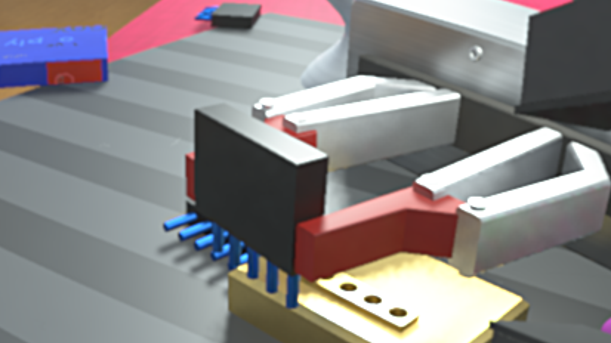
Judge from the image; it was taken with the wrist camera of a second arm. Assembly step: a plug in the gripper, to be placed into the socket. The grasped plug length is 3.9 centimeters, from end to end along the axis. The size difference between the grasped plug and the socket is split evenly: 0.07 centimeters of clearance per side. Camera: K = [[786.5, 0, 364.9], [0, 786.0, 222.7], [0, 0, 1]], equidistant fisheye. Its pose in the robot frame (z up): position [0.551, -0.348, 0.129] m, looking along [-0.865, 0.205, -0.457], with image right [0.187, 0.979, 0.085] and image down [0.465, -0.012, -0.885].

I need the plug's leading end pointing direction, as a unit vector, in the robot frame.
[0.00, 0.00, -1.00]
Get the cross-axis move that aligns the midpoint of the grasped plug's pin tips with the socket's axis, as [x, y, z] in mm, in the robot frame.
[2.2, 24.4, 0.0]
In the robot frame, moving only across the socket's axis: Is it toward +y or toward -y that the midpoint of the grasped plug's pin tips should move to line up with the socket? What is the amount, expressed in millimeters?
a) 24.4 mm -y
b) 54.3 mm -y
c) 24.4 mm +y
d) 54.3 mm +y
c
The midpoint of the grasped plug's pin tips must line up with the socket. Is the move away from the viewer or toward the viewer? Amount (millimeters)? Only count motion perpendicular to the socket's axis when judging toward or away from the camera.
away, 1.3 mm
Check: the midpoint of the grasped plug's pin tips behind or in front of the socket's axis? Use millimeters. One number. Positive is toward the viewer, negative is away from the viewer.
1.3
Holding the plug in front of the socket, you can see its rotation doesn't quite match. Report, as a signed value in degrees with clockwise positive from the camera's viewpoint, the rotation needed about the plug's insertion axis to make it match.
-8.3 degrees
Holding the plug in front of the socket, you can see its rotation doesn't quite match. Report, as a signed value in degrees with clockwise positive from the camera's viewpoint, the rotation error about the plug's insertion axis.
+8.3 degrees
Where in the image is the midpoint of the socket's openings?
(348, 287)
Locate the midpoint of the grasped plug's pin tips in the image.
(252, 276)
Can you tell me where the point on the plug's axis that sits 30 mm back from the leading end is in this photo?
(255, 167)
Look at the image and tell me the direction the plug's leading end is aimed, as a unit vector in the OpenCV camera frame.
[-0.09, 0.89, 0.46]
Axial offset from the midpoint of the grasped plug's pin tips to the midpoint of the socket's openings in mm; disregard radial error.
2.5 mm
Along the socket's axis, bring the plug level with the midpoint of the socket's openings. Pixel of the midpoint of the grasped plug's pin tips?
(252, 284)
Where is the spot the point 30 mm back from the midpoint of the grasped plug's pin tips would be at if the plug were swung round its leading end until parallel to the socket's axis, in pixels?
(255, 167)
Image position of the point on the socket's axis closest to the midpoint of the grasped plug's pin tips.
(349, 278)
